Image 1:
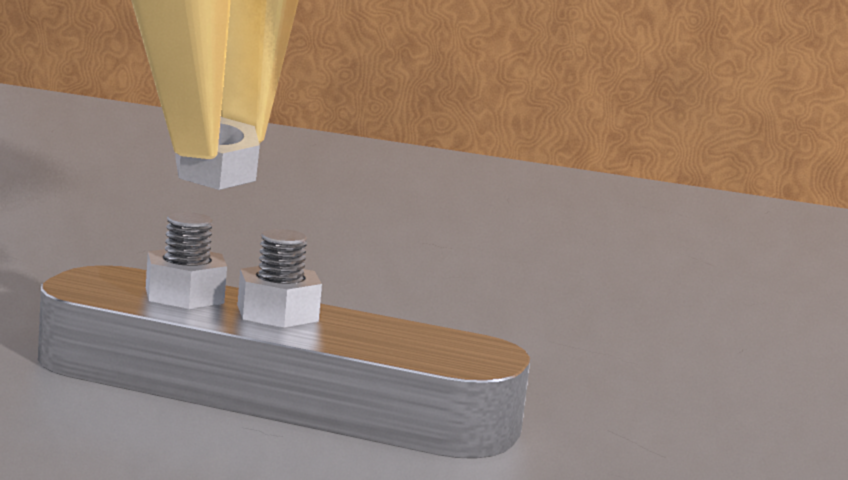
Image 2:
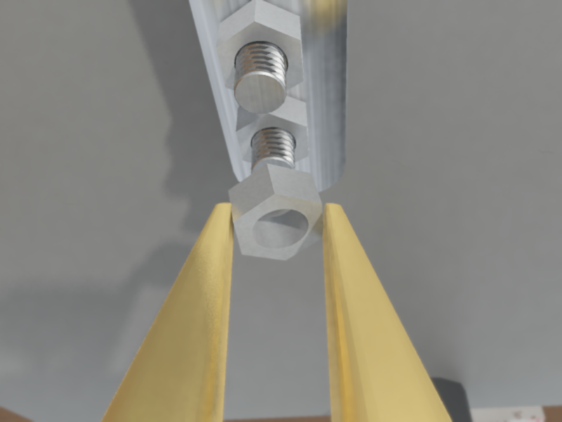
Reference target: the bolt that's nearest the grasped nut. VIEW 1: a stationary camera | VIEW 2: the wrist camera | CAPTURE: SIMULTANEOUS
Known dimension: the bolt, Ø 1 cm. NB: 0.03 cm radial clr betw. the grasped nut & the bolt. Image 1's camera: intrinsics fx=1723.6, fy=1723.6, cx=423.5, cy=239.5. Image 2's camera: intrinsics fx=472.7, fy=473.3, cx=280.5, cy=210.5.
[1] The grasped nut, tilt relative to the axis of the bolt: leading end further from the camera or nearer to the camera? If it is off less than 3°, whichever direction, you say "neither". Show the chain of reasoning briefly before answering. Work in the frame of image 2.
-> If it were straight, the grasped nut would be seen about 51° from end-on
It's seen about 44° from end-on
Its rear end leans 51 - 44 = 7° nearer to the camera, so its leading end points further from the camera
Answer: further

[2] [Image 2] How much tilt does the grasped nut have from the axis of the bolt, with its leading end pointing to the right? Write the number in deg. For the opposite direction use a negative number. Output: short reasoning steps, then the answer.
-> Leading end at [272, 198]
10 mm back along its center line: [282, 235]
If it were straight, that would be at [271, 240]
The difference has a component of 9.9 px to the right
At about 5.49 px/mm, that's 9.9 / 5.49 = 1.8 mm
Its rear end leans asin(1.8 / 10) = 10° that way, so its leading end points to the left
Answer: -10

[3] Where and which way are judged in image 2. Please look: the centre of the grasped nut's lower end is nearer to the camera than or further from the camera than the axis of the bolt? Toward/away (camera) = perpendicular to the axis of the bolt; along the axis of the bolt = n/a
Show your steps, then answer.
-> Image 2: leading end at [272, 198], bolt at [272, 173]
Image 1: leading end at [215, 170], bolt at [190, 217]
Let g be the gap along the axis, d the offset away from image 2's camera, and s the offset to the right in image 2
s ≈ 0.0 mm
In image 2 it looks 4.8 mm out along the axis: 0.74 g + 0.67 d = 4.8
In image 1 it looks 4.6 mm across the axis (right is positive): -0.86 d - 0.51 s = 4.6
Solving: g = 11.3 mm, d = -5.3 mm
Answer: nearer
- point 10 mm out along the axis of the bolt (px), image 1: [193, 172]
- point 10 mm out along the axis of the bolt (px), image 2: [272, 209]
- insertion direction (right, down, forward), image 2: [0.00, -0.79, 0.61]
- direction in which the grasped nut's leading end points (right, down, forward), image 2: [-0.18, -0.70, 0.69]
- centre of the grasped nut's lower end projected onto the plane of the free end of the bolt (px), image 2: [273, 156]
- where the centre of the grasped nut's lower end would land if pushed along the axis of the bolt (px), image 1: [211, 222]
